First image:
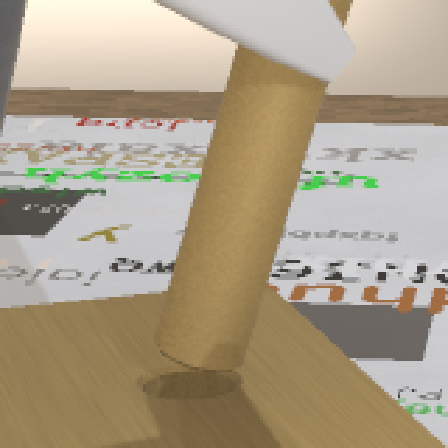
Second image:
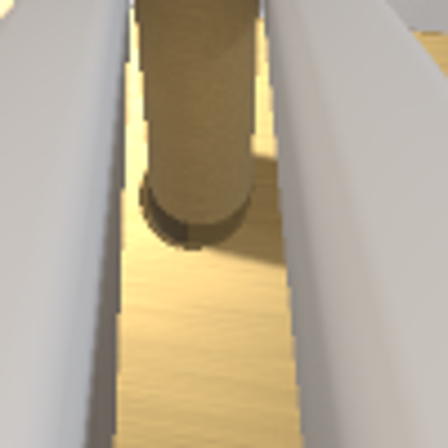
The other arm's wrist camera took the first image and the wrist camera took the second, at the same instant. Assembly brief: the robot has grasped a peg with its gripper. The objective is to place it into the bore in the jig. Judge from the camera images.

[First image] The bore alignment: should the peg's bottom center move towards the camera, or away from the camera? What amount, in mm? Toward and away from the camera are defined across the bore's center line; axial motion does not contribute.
Away, 1.4 mm

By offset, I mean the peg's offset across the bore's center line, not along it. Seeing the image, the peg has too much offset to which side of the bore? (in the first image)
The right

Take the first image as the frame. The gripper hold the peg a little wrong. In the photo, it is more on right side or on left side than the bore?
Right side

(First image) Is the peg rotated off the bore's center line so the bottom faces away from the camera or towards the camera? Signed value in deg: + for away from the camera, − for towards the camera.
4

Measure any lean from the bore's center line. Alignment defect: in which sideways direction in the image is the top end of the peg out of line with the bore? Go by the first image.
Right

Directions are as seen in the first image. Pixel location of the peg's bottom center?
[197, 354]

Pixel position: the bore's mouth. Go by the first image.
[189, 381]

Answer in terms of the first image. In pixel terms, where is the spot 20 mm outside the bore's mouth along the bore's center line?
[186, 248]

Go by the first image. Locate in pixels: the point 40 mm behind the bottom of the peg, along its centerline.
[273, 95]

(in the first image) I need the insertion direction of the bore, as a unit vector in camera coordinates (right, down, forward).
[0.00, 0.97, 0.23]

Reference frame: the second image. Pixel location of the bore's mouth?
[195, 192]

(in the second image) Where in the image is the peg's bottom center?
[201, 180]

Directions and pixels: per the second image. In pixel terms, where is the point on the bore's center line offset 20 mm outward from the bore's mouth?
[162, 156]

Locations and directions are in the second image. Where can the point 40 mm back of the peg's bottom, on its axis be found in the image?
[196, 14]

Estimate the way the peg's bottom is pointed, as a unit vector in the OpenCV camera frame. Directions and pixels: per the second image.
[-0.03, 0.58, 0.81]

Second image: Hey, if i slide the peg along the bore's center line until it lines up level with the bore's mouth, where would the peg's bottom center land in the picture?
[208, 187]

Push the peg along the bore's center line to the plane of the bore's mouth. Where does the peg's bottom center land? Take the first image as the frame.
[198, 384]

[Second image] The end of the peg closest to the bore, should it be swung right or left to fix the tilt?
It should be swung right.

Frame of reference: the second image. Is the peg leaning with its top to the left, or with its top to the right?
Top to the right
